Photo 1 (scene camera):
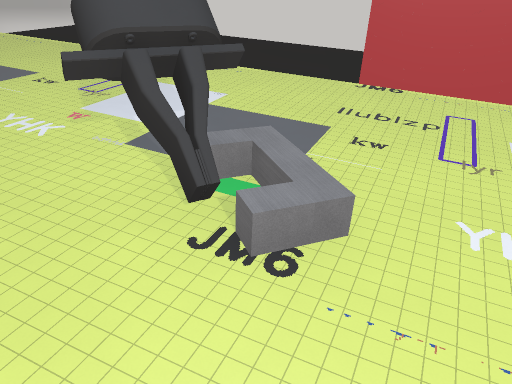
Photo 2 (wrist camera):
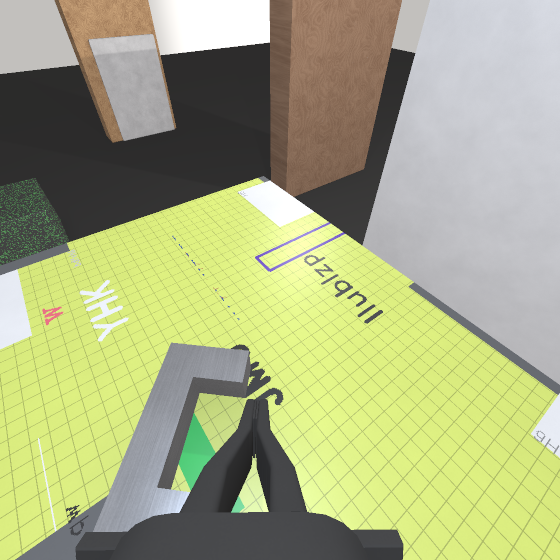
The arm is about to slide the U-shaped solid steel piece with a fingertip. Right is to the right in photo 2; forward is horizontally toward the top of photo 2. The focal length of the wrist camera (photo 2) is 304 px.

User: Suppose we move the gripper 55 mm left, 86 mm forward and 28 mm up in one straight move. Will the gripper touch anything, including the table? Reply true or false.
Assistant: true

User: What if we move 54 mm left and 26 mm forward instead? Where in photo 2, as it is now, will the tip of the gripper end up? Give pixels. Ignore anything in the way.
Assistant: [174, 375]

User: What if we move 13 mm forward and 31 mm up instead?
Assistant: [256, 371]
